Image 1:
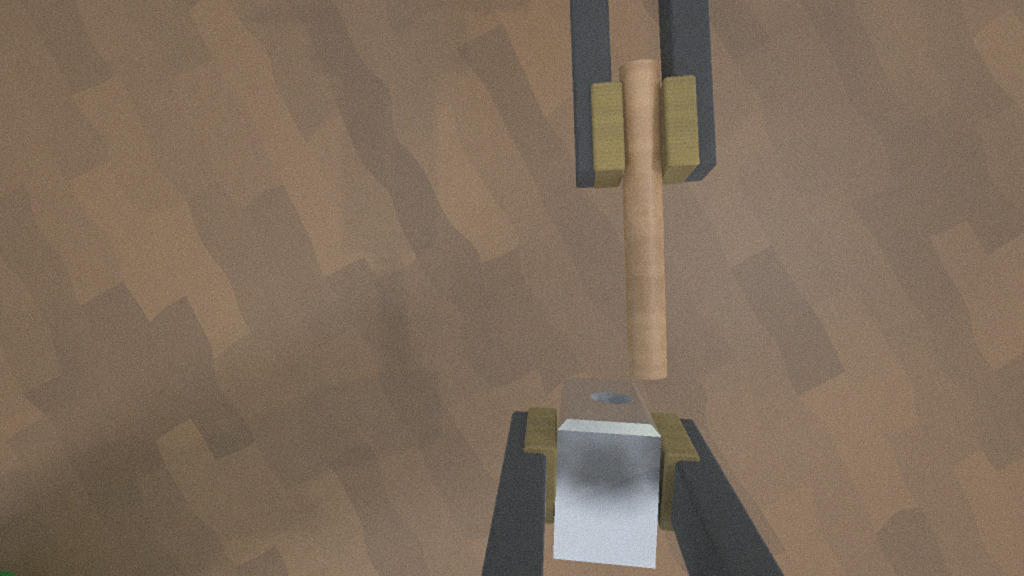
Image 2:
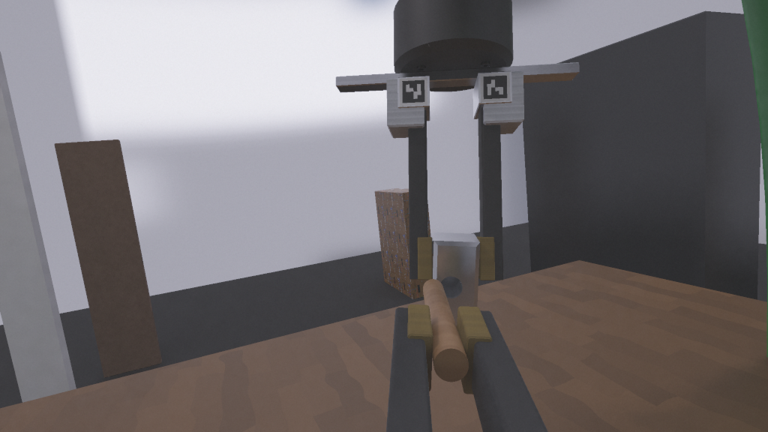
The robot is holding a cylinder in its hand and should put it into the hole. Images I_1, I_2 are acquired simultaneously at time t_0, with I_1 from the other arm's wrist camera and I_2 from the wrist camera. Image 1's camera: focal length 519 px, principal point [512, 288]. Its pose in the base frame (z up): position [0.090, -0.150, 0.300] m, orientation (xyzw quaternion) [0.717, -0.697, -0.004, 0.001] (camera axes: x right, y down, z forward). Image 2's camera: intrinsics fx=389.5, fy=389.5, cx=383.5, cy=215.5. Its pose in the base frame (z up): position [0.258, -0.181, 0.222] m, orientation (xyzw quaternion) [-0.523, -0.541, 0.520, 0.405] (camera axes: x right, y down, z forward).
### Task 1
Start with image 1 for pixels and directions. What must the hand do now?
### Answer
Swing the cylinder's back end 4 degrees right, pivoting on its tip. Shift the cylinder 9.4 mm left. Then guide it straight in.
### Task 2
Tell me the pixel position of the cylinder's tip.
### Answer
[647, 375]
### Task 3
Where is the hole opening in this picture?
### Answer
[611, 397]
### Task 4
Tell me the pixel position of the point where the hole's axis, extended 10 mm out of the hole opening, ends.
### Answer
[613, 362]
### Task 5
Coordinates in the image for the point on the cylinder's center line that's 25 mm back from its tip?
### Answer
[645, 284]
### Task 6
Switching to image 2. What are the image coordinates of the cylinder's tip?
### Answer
[433, 289]
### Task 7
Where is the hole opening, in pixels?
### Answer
[451, 287]
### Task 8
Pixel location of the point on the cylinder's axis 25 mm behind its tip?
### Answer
[436, 304]
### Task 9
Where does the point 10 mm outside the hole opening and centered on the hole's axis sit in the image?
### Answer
[451, 293]
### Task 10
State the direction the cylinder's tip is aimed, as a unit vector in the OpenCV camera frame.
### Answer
[0.06, -0.09, 0.99]
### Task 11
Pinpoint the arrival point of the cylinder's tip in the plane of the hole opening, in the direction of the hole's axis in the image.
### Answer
[433, 285]
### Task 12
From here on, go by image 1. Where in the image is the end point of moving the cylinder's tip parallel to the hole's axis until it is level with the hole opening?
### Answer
[646, 400]
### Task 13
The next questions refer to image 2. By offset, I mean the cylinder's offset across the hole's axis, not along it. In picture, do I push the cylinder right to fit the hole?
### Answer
Yes
